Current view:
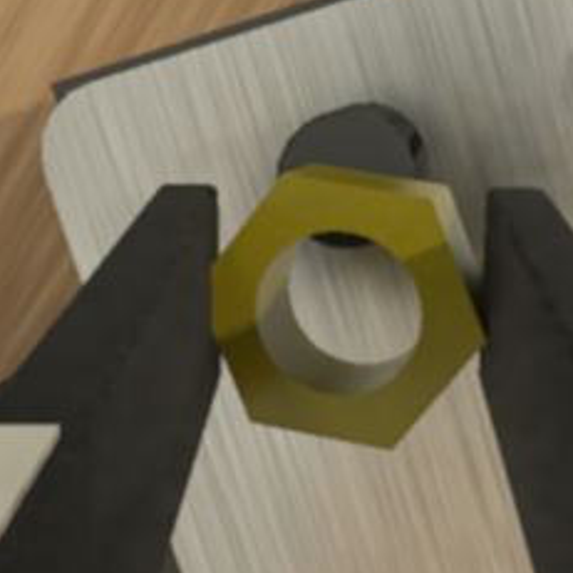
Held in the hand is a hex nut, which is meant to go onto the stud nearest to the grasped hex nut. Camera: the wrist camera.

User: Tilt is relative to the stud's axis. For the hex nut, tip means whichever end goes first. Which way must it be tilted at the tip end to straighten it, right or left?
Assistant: left

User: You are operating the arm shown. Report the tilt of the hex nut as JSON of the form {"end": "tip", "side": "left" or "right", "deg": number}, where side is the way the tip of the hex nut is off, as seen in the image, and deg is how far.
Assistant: {"end": "tip", "side": "right", "deg": 5}

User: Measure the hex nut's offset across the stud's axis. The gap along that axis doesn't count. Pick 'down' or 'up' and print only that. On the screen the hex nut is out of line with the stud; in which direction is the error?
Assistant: down

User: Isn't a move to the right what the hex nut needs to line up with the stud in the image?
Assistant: No

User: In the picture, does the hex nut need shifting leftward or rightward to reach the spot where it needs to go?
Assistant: It needs shifting leftward.

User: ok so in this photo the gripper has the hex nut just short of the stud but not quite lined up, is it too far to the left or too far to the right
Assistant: too far to the right
